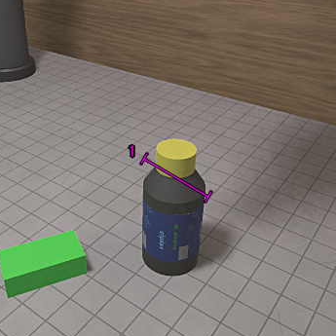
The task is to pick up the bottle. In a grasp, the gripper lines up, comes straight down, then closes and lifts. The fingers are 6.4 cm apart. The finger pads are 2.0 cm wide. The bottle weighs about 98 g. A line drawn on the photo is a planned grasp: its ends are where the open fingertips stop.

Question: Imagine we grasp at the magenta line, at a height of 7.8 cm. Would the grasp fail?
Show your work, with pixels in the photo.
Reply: Open fingertips: [144, 158] and [208, 196]
Way in: clear.
The fingers overlap it by 2.3 cm from their tips.
Width at the pads: 3.4 cm
Once gripped, the pads press on it about 35° from head-on.
Weight: about 98 g
Center of mass: [172, 212], 0.1 cm horizontally from the middle of where it's gripped
The pads can hold that.
Answer: No.
